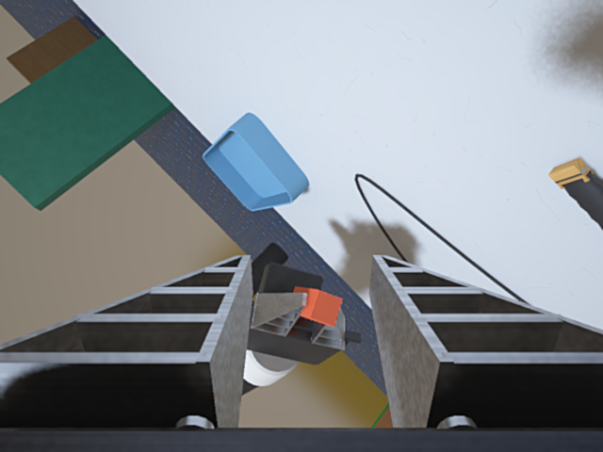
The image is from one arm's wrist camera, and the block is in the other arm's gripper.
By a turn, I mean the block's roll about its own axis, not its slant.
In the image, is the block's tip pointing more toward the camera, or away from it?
Toward

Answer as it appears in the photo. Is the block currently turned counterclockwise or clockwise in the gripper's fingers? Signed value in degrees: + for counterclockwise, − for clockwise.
-4

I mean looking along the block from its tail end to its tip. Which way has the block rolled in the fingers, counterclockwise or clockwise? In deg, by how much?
4° counterclockwise

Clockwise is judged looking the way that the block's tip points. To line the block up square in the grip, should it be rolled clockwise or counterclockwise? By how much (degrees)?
4° clockwise
